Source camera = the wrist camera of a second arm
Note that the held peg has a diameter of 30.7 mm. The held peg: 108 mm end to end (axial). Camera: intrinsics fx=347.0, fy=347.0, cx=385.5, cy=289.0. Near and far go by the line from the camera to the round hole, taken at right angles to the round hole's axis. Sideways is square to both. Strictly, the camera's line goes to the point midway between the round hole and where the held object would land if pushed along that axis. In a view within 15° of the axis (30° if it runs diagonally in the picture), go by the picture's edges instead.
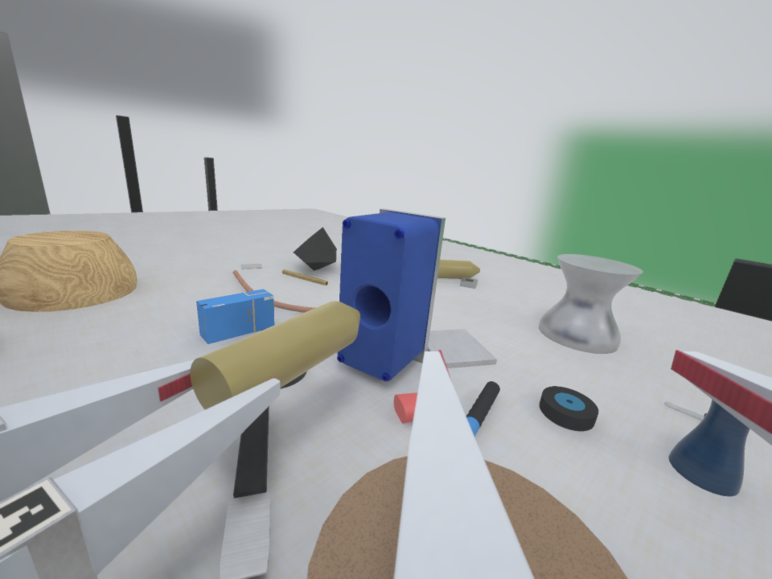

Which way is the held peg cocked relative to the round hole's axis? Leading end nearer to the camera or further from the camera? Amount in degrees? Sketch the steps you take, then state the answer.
If it were straight, the held peg would be seen about 41° from end-on
It's seen about 41° from end-on
Its back end leans 41 - 41 = 0°
=> 0°
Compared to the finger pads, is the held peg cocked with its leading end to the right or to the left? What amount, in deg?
0°
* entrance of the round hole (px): (371, 307)
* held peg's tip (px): (355, 314)
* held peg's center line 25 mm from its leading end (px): (332, 326)
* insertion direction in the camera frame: [0.52, -0.24, 0.82]
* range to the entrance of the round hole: 25.9 cm
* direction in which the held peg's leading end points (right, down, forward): [0.52, -0.25, 0.82]
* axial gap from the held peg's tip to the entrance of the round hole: 19.7 mm
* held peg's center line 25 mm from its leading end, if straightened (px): (332, 326)
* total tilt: 0°
